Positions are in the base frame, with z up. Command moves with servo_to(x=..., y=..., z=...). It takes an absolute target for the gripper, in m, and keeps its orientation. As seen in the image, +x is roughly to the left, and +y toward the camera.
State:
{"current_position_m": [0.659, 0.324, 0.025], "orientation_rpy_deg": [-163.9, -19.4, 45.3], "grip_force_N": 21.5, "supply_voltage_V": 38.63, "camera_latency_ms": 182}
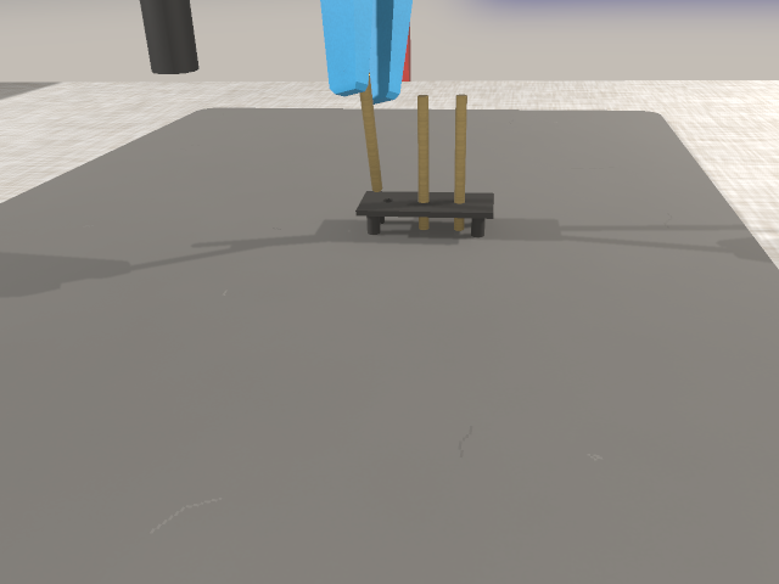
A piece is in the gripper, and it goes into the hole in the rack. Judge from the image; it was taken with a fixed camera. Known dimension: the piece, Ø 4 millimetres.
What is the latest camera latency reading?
182 ms
